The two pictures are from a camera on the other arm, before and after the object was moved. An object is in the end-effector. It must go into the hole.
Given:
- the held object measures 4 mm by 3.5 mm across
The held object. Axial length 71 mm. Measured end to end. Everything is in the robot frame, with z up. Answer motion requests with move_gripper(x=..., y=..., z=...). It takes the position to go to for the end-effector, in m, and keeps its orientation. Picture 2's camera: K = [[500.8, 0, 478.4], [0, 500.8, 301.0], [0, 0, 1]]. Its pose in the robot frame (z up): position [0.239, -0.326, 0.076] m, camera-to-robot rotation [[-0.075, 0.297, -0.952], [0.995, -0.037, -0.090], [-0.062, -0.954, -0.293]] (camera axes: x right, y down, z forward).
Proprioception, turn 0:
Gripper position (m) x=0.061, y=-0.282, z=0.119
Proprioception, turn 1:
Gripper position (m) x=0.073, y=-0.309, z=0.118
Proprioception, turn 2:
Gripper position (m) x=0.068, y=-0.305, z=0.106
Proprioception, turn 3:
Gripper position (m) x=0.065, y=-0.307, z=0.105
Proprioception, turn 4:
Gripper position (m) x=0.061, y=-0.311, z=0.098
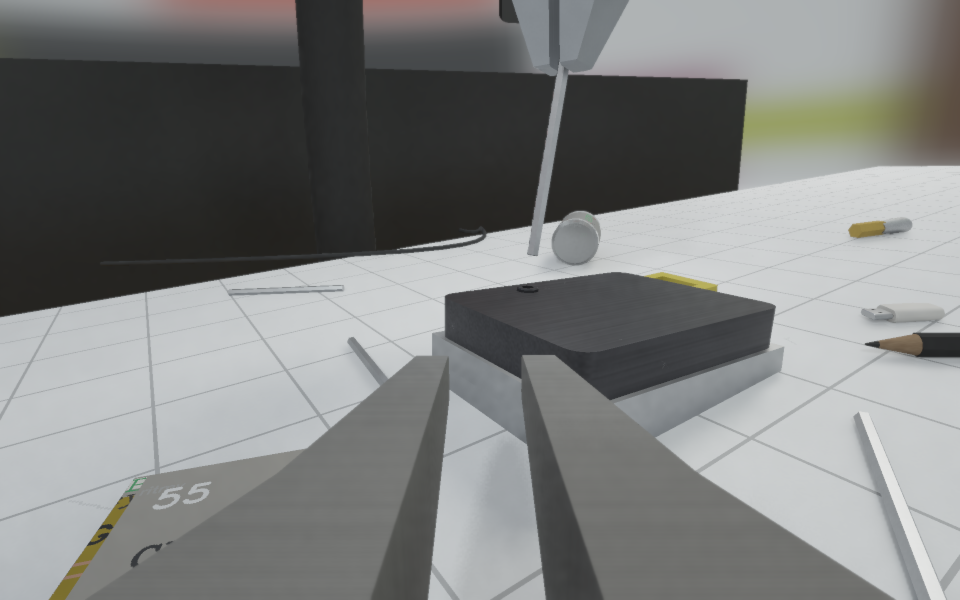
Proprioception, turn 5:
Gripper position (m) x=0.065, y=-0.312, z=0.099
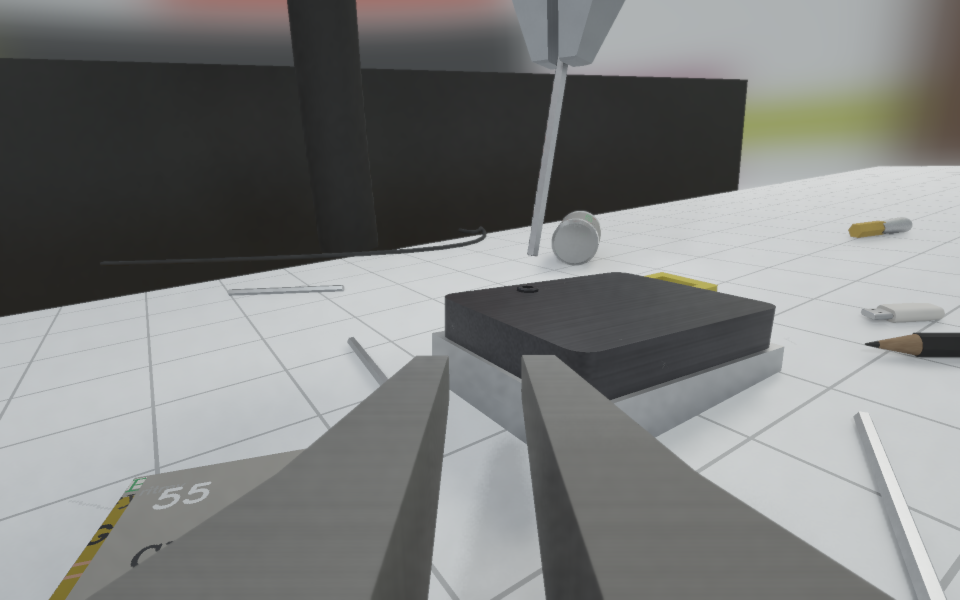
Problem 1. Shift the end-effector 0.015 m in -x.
move_gripper(x=0.050, y=-0.312, z=0.099)
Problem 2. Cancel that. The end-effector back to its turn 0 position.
move_gripper(x=0.061, y=-0.282, z=0.119)
